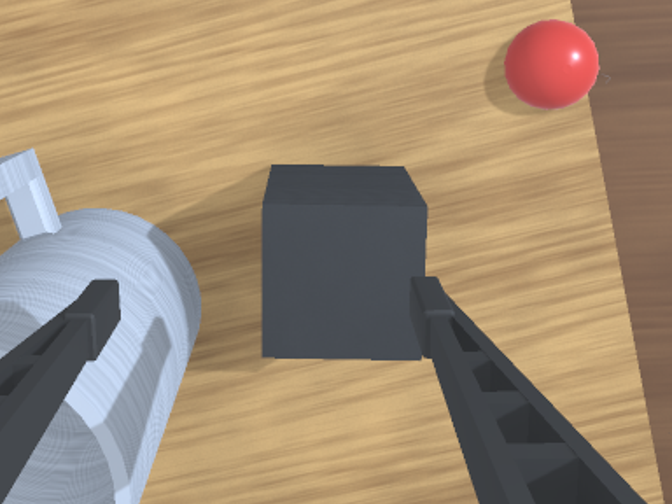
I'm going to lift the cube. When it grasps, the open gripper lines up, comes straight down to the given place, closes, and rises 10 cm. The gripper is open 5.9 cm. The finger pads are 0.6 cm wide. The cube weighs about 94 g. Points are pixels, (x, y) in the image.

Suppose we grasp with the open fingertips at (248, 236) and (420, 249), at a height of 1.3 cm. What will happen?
It's held firmly, and lifts cleanly.
